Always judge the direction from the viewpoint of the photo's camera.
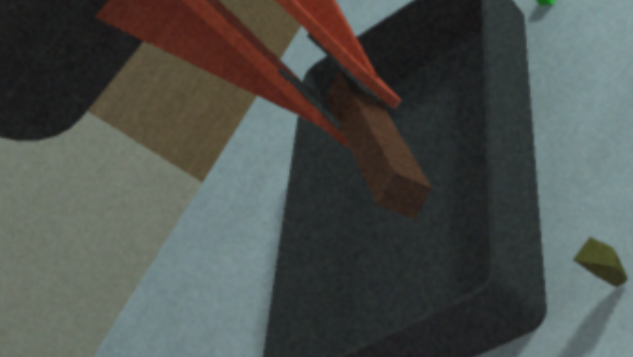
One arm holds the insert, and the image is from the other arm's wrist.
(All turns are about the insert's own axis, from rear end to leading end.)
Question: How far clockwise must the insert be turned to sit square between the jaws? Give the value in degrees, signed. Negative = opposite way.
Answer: 15
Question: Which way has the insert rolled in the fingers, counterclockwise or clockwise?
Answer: counterclockwise
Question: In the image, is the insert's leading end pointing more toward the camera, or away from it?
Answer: toward
